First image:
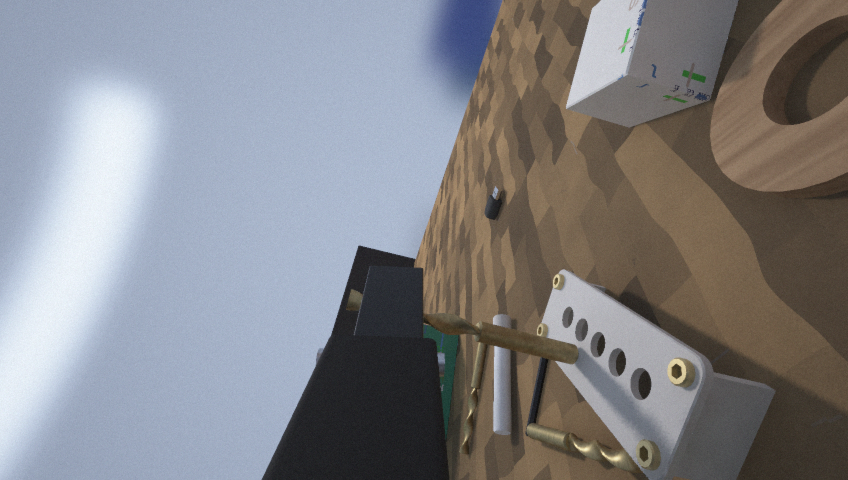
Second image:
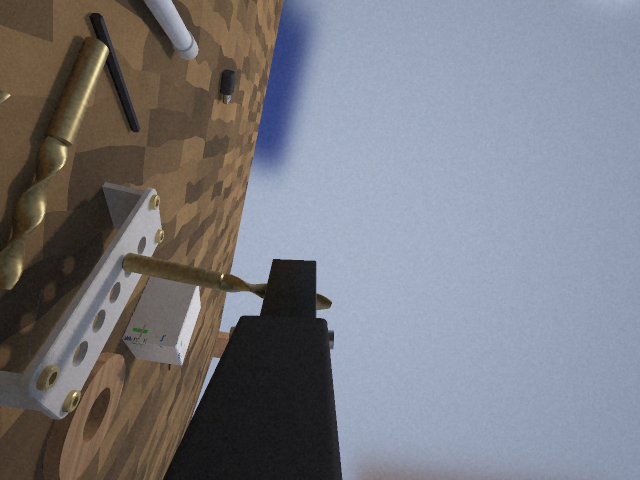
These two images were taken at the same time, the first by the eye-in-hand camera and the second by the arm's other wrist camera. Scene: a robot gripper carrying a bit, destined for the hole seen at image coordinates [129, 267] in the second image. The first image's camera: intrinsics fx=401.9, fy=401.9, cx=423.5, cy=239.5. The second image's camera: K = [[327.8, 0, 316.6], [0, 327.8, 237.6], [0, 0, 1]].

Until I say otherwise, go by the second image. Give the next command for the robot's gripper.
Shift the bit 0.0022 m toward the bottom of the picture and 0.0088 m further from the camera. Then push it straight in.
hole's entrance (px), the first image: [581, 329]
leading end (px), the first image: [574, 354]
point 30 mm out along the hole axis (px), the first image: [501, 311]
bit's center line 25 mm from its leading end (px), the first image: [507, 338]
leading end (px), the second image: [125, 261]
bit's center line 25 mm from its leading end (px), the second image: [192, 275]
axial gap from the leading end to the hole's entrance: 0.0011 m
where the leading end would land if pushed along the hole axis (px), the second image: [122, 260]
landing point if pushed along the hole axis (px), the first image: [577, 355]
